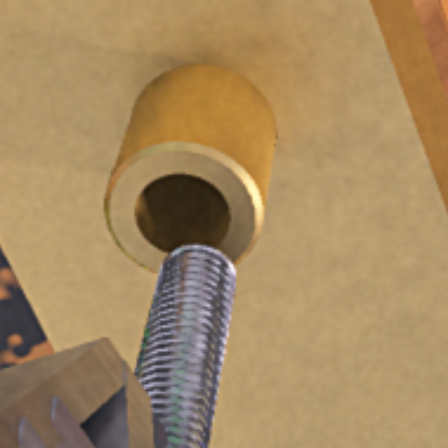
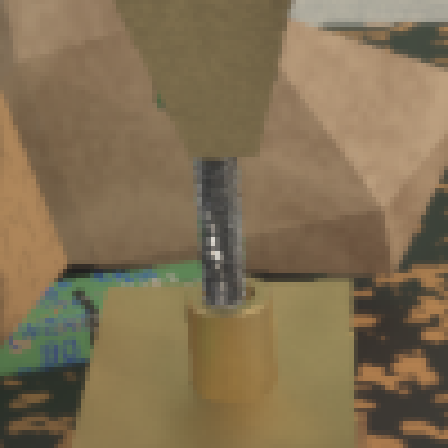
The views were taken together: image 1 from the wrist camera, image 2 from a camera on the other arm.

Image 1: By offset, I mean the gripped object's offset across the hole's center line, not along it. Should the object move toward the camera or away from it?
toward
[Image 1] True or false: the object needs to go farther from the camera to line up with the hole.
False
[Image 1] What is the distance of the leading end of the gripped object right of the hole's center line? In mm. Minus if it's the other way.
1.8
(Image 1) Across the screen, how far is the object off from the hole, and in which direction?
1.8 mm to the right
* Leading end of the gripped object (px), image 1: (198, 276)
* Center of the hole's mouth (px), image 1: (182, 215)
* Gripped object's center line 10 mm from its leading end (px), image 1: (178, 371)
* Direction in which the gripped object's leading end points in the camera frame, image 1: [0.05, -0.46, 0.89]
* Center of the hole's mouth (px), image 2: (229, 293)
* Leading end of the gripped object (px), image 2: (224, 299)
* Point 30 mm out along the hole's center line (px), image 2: (213, 41)
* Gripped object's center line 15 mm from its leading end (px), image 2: (216, 175)
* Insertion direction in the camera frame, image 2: [0.02, 0.87, 0.49]
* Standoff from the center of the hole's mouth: 1.2 mm
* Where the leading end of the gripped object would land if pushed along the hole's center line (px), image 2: (225, 308)
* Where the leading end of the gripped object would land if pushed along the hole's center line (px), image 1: (200, 265)
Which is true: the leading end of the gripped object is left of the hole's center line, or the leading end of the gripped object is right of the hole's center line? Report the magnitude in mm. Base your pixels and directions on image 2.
Left, 0.6 mm
